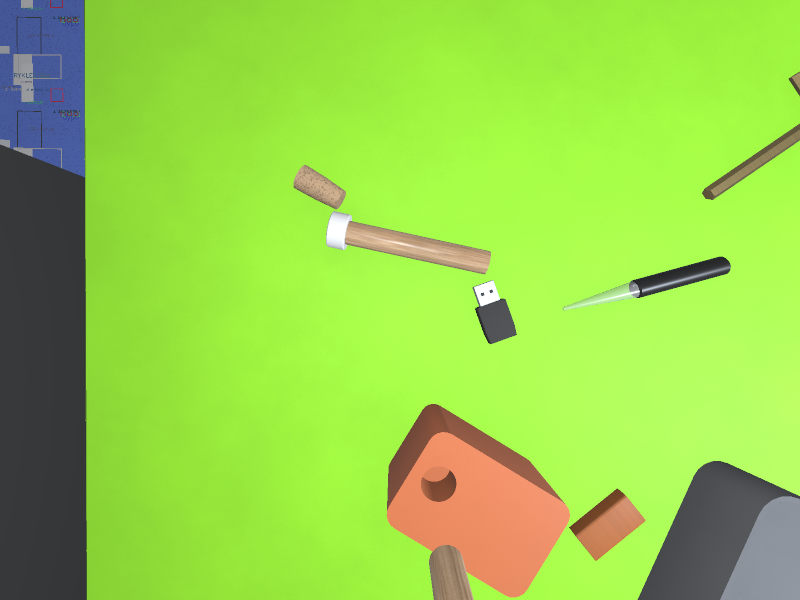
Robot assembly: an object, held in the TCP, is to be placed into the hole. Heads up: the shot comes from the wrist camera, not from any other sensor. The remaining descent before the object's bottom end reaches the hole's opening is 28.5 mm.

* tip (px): [446, 561]
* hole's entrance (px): [438, 484]
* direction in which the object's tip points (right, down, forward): [-0.02, -0.01, 1.00]
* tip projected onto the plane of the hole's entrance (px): [437, 518]
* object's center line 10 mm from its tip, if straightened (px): [449, 581]

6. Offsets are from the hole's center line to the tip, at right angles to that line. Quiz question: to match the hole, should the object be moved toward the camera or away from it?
Toward it

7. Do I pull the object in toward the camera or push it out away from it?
Pull it in toward the camera, 15.7 mm.

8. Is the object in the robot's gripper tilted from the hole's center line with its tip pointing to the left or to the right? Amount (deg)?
0 deg
